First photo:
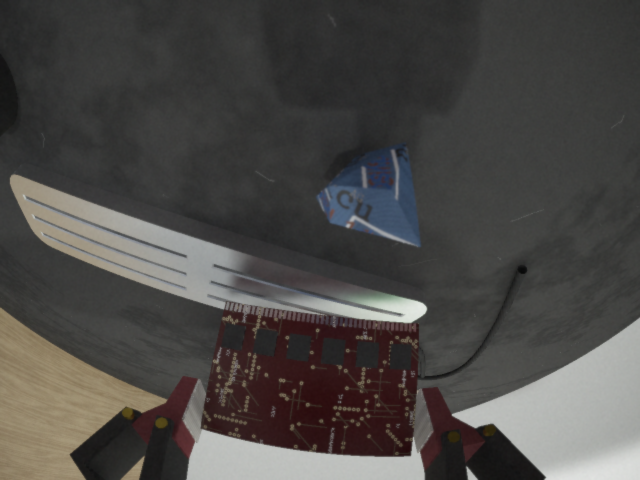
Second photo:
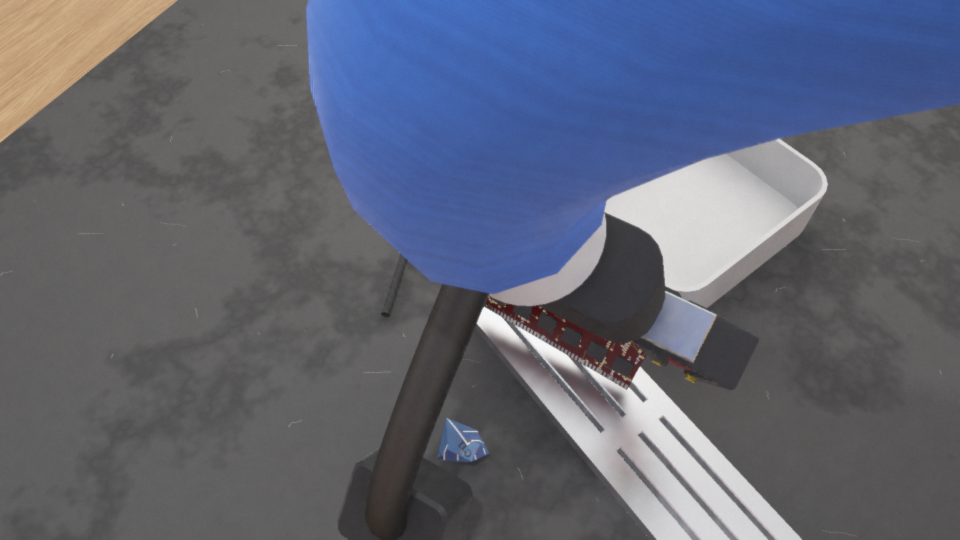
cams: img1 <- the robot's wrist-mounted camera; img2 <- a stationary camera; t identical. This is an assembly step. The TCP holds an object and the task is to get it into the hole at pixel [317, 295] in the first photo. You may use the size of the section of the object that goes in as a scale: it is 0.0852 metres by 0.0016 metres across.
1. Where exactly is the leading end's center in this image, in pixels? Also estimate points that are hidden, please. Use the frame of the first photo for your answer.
[321, 315]

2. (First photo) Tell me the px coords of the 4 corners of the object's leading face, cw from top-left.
[230, 301], [414, 322], [413, 323], [231, 302]

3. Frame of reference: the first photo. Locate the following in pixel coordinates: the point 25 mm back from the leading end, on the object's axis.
[314, 373]

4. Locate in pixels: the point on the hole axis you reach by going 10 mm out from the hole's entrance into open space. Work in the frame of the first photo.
[316, 317]

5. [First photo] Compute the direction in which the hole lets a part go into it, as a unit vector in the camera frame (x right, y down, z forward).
[0.06, -0.77, 0.64]

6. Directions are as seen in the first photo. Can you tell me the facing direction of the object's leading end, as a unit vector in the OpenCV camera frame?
[0.12, -0.86, 0.50]

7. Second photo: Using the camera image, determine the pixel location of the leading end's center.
[552, 346]

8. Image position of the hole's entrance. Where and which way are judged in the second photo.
[546, 365]

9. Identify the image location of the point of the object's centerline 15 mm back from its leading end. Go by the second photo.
[559, 328]

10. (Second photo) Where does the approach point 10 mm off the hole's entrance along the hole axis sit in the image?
[548, 355]

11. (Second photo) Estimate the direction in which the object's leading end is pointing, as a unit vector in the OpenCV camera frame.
[-0.16, 0.66, 0.73]

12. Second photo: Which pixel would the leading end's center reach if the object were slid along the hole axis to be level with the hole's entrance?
[551, 350]

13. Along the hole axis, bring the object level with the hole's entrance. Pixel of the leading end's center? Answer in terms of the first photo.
[322, 305]

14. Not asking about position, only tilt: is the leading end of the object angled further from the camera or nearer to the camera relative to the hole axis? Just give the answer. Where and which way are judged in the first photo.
nearer

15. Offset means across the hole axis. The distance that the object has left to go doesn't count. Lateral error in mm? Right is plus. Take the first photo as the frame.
2.1 mm

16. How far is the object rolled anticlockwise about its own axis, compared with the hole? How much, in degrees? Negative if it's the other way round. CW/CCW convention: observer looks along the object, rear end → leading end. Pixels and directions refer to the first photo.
22

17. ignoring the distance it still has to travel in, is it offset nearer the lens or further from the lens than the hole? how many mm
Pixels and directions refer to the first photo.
further from the lens, 8.9 mm

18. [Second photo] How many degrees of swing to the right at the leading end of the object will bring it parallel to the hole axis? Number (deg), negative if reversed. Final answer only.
6

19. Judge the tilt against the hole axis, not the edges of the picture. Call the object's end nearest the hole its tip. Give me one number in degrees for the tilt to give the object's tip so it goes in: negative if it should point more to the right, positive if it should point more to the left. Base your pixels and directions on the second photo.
-6°
